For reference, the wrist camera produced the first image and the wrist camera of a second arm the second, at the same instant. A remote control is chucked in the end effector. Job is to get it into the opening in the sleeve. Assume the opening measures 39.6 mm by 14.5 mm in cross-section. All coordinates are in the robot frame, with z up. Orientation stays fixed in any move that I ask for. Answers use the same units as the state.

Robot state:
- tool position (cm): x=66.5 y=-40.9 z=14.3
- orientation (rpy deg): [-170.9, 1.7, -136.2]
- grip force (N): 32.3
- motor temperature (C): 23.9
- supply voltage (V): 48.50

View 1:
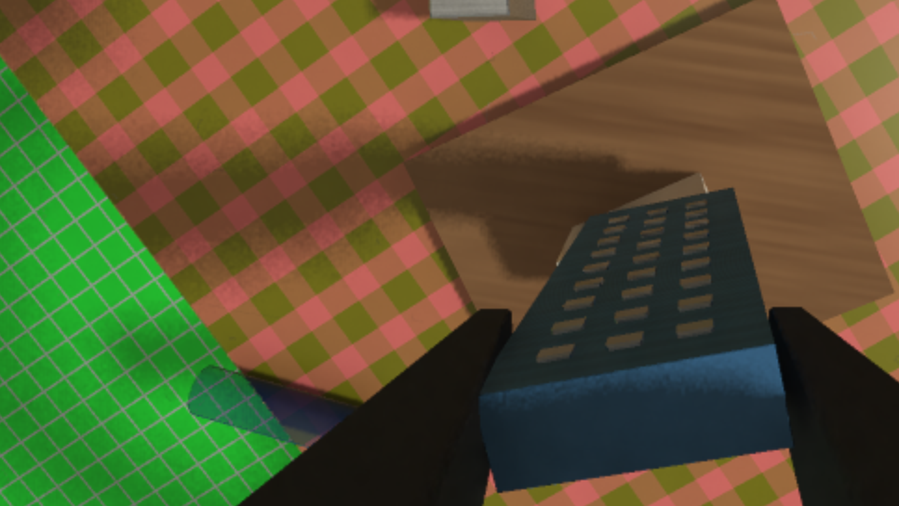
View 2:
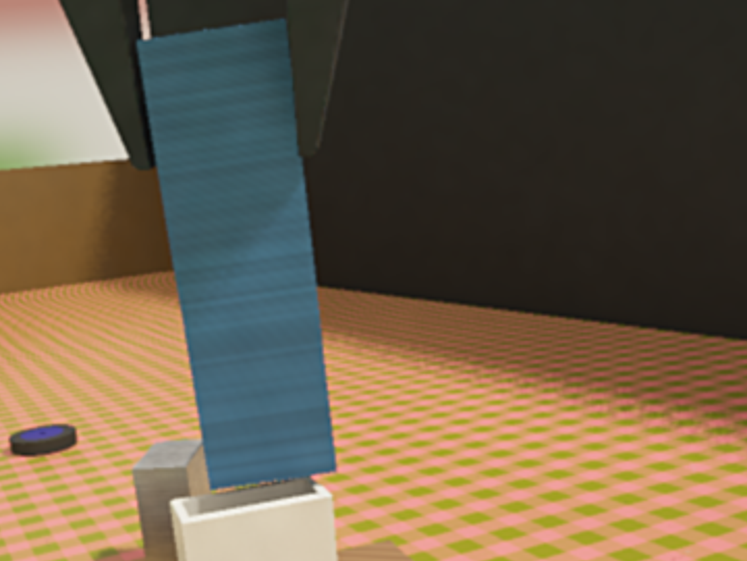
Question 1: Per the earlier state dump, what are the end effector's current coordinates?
x=66.5 y=-40.9 z=14.3
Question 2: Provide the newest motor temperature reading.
23.9 C
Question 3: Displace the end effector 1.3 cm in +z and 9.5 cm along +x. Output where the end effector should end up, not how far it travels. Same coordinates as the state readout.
x=76.0 y=-40.9 z=15.6
